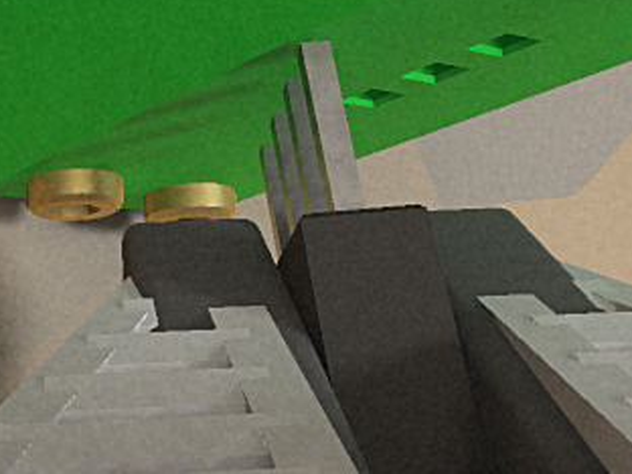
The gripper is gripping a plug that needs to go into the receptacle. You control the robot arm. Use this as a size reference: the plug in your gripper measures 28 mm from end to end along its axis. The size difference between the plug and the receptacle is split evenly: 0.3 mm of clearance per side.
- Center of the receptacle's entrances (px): (403, 86)
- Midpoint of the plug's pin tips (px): (290, 101)
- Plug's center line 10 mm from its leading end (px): (324, 276)
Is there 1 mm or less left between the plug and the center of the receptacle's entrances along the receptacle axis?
Yes
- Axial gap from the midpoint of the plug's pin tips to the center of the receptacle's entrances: 1 mm
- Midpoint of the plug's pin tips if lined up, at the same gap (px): (405, 99)
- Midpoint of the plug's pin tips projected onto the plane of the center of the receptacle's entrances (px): (289, 88)
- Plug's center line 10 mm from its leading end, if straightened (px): (314, 279)
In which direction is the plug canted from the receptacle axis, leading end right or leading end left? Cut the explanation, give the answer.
Left
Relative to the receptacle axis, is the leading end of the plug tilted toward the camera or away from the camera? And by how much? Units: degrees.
Away, 3.5 degrees
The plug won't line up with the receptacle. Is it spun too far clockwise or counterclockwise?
It's spun 31.3° too far counterclockwise.
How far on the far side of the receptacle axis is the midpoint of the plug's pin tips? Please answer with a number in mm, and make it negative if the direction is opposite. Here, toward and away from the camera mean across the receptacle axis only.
-2
